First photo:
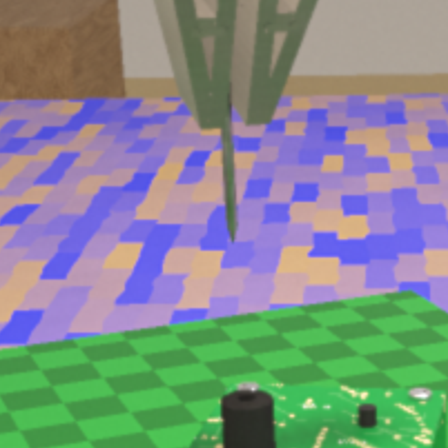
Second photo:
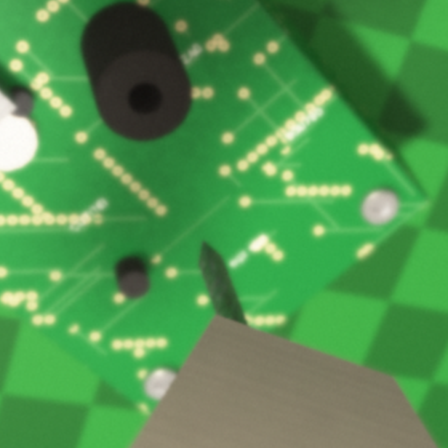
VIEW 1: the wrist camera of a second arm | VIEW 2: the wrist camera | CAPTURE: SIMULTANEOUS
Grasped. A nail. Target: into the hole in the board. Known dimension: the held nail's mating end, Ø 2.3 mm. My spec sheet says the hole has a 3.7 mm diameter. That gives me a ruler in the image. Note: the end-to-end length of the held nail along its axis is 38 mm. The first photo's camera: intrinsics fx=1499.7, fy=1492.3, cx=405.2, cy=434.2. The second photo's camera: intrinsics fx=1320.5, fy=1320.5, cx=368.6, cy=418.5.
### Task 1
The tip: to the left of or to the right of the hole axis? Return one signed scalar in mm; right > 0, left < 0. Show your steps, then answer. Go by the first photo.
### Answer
Tip at (232, 242), hole at (246, 397)
Gap along the axis ≈ 31.8 mm
Pushed straight in, it lands at (241, 398)
Its miss has a component of 5.1 px left
Scale that way ≈ 5.09 px/mm
Offset = 5.1 / 5.09 = 1.0 mm
Final answer: -1.0
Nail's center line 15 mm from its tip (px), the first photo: (228, 164)
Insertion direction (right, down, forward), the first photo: [0.01, 0.92, 0.39]
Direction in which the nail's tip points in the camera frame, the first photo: [0.01, 0.92, 0.38]
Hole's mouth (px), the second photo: (145, 98)
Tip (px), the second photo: (203, 242)
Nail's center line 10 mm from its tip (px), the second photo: (226, 303)
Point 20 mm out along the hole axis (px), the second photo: (176, 188)
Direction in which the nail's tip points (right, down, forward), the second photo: [-0.28, -0.62, 0.74]
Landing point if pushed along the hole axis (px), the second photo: (148, 90)
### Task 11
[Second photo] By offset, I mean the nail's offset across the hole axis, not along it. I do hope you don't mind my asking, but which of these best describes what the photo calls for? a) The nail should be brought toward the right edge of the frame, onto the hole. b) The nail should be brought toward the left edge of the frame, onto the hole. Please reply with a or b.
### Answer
b
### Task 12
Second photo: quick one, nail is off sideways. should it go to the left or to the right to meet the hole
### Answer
to the left
